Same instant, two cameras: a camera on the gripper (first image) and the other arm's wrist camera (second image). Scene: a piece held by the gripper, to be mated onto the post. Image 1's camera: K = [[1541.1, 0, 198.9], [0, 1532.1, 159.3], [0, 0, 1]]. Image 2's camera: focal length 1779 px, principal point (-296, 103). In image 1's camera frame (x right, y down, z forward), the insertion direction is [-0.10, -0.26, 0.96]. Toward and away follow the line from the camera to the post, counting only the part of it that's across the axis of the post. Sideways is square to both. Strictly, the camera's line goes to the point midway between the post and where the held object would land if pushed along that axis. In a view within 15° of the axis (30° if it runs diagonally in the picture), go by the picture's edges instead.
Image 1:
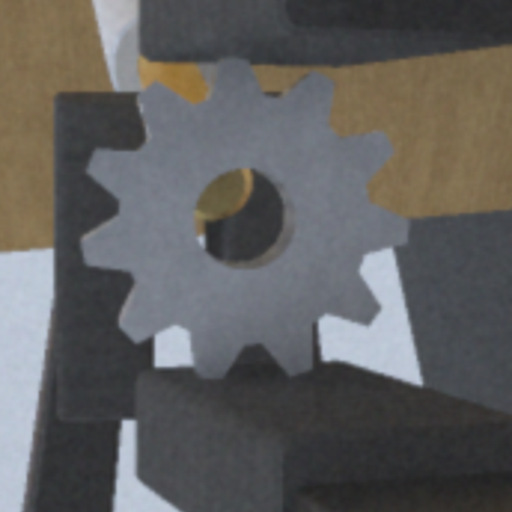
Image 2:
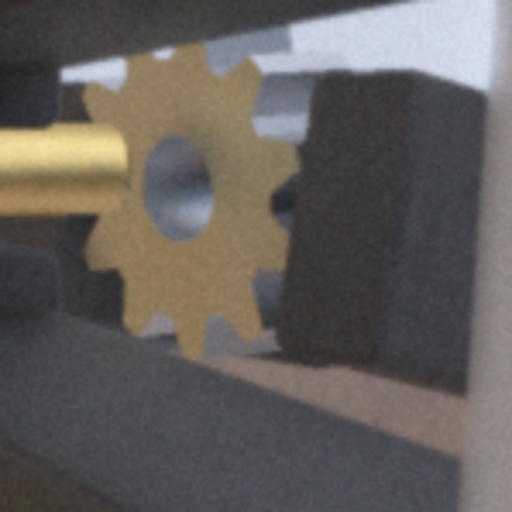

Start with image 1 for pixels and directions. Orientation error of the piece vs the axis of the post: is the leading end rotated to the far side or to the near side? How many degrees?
14.8 degrees to the far side
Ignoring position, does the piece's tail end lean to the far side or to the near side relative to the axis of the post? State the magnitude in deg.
14.8 degrees to the near side
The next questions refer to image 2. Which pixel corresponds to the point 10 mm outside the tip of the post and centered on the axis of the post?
(242, 167)
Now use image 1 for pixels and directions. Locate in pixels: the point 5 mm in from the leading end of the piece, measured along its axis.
(241, 217)
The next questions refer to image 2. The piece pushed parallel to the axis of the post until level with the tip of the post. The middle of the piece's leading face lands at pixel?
(125, 189)
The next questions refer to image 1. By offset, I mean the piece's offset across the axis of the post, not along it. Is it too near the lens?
No
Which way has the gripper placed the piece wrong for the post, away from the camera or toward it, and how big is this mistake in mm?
Away from the camera, 2 mm.
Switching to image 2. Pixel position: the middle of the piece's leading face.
(176, 189)
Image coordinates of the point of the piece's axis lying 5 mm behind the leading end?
(229, 184)
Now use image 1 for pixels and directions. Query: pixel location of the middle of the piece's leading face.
(237, 215)
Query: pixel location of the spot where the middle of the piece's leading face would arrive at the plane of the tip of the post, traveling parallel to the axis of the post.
(231, 201)
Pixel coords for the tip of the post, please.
(214, 185)
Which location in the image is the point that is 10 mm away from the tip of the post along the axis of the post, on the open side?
(228, 220)
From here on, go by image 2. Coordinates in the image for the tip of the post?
(117, 168)
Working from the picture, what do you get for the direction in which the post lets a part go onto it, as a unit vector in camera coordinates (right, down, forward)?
[-0.98, 0.00, -0.18]
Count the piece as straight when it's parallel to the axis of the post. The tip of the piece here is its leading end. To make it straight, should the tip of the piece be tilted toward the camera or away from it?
The tip should be tilted 14.7° away from the camera.
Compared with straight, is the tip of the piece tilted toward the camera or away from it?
The tip is tilted 14.7° toward the camera.
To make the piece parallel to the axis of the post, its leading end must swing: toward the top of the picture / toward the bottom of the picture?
Up
